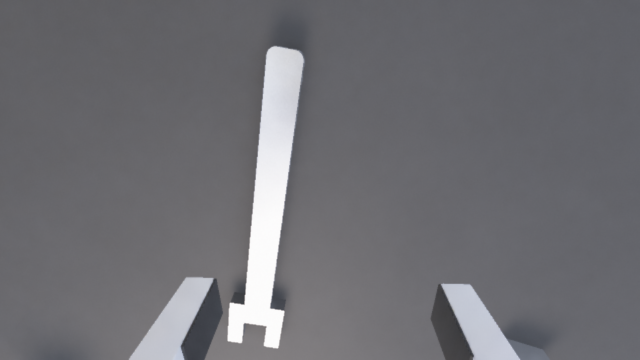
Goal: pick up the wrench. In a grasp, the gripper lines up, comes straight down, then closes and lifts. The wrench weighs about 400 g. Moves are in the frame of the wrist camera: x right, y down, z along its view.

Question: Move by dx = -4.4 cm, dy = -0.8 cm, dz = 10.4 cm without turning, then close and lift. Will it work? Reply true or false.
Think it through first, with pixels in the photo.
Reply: Open fingertips: [206, 222] and [306, 224]
Their height above the table: 0.5 cm
Way in: clear.
The fingers overlap it by 0.6 cm from their tips.
Width at the pads: 1.9 cm
Once gripped, the pads press on it head-on.
Weight: about 400 g
Center of mass: [265, 240], 1.3 cm horizontally from the middle of where it's gripped
The pads can hold that.
Answer: true

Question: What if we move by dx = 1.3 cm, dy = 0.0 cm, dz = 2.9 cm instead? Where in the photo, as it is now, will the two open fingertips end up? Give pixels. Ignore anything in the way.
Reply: [275, 268] and [439, 272]

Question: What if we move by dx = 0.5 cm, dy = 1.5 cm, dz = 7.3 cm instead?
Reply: [273, 270] and [391, 273]
